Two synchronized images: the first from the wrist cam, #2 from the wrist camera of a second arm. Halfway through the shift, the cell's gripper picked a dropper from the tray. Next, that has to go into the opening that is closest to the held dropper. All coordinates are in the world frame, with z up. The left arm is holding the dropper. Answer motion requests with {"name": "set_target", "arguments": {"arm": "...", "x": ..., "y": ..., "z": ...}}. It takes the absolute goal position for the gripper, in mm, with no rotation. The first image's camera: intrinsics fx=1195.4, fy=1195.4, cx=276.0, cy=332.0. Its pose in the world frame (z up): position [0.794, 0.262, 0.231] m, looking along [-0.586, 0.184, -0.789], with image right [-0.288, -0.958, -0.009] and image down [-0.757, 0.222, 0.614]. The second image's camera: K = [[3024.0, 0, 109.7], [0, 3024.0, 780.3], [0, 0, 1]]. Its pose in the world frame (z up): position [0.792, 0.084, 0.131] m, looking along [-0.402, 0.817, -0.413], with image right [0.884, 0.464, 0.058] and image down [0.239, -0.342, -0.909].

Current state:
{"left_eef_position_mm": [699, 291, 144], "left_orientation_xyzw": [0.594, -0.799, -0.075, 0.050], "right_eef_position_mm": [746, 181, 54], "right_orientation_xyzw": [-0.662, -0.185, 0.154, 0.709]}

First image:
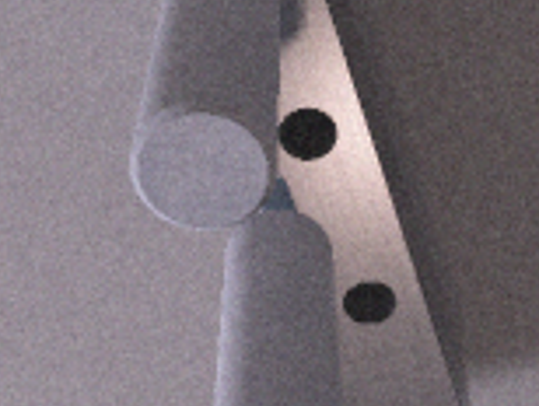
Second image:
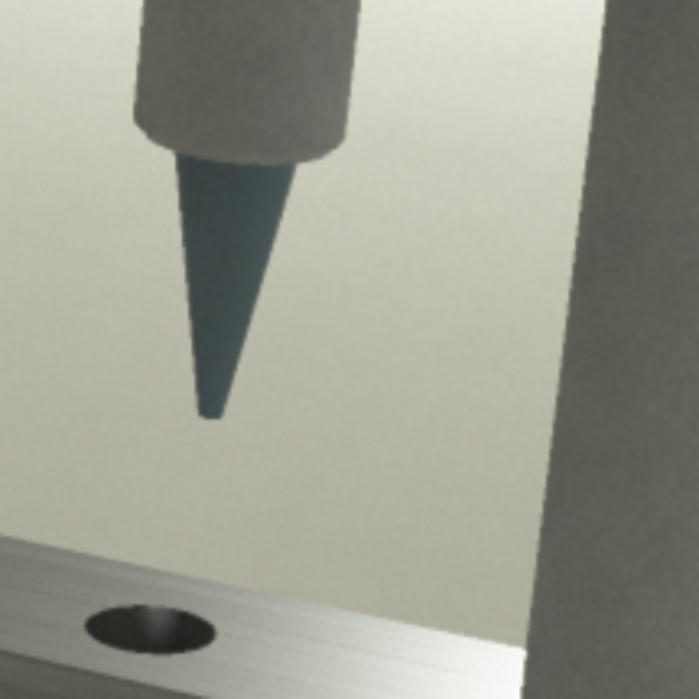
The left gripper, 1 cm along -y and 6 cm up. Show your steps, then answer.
Now at [699, 291, 144]
Move by [0, -10, 60]
x: 699 + 0 = 699
y: 291 - 10 = 281
z: 144 + 60 = 204
=> {"name": "set_target", "arguments": {"arm": "left", "x": 699, "y": 281, "z": 204}}
